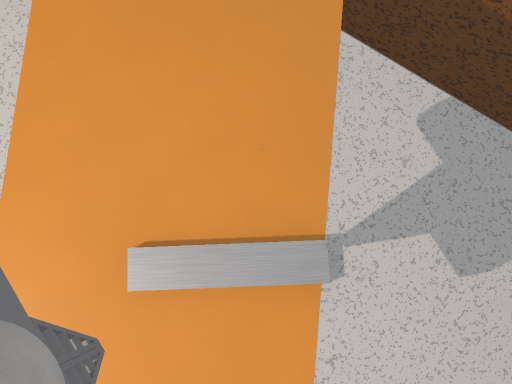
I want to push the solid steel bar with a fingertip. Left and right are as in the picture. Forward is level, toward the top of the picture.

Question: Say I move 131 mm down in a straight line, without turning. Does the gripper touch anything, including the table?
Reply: No
